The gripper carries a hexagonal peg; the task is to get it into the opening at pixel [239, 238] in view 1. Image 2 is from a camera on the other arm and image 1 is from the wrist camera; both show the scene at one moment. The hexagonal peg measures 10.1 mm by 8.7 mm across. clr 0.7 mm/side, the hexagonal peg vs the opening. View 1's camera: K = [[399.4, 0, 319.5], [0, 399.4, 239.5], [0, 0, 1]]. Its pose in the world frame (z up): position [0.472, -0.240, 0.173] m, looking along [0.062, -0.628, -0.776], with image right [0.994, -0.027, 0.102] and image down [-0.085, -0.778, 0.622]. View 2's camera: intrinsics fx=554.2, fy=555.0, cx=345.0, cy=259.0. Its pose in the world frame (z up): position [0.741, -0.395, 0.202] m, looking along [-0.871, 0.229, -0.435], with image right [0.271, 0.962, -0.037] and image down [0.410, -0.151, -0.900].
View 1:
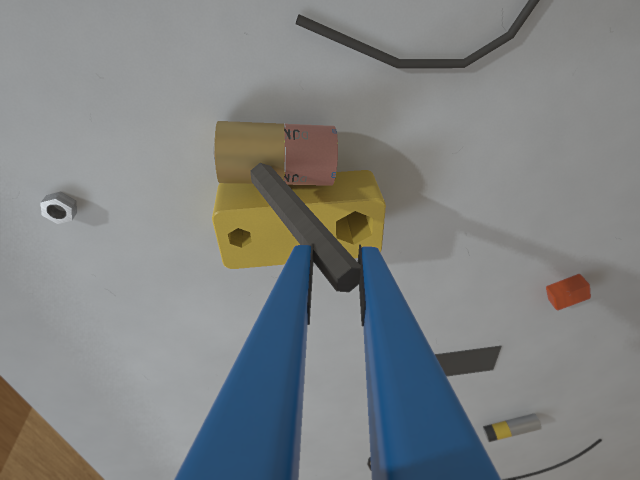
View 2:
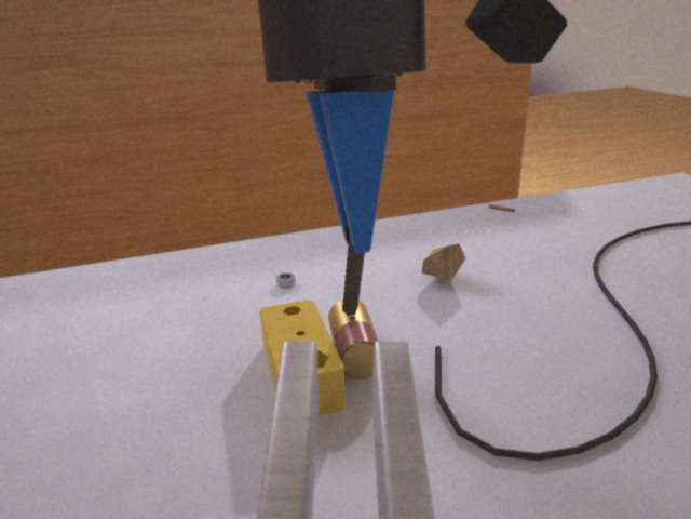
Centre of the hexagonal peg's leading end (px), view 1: (260, 173)
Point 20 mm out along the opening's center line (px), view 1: (237, 267)
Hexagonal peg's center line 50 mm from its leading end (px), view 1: (317, 241)
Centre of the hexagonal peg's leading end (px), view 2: (349, 309)
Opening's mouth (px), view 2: (292, 310)
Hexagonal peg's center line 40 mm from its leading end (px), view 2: (354, 265)
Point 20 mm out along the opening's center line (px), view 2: (289, 281)
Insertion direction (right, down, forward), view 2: [0.04, 0.90, 0.43]
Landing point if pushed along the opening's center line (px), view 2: (350, 312)
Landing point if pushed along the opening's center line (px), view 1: (260, 171)

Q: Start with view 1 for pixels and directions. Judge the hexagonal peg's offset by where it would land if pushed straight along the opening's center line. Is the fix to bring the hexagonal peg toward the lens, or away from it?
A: Away from the lens, 35.3 mm.

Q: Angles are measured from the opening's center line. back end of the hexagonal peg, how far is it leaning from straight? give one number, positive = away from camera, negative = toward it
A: -4°

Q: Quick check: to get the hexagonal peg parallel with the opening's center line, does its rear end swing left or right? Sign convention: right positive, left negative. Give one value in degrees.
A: -22

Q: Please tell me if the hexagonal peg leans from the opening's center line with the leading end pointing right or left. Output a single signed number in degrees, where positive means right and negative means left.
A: -22

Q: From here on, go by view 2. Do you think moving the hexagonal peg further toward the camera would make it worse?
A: Yes
